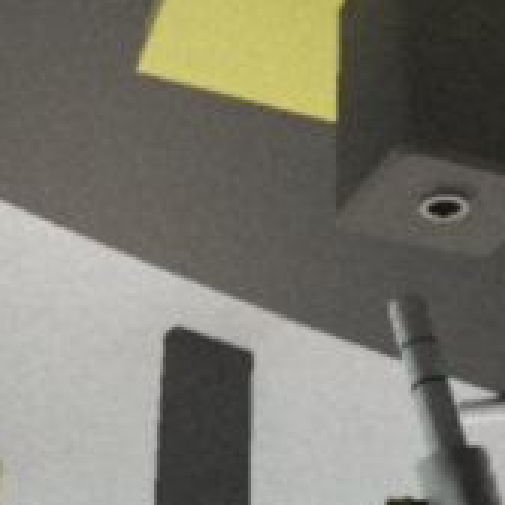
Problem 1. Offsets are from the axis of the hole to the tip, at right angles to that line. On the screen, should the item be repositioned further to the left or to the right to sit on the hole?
It should be repositioned further to the right.
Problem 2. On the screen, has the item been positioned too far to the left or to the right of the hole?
It has been positioned too far to the left.
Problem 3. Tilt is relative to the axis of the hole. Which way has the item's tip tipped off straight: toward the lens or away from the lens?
Away from the lens, by 6°.
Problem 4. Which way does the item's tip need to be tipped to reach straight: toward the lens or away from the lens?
Toward the lens, by 6°.
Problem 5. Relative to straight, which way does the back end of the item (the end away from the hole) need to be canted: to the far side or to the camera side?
Far side
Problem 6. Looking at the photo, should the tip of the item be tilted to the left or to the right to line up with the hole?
To the right.
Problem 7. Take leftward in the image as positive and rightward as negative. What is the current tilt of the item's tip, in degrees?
11°
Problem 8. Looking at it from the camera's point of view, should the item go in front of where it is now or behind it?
behind
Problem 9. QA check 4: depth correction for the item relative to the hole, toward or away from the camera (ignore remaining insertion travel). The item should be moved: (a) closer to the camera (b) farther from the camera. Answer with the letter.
b
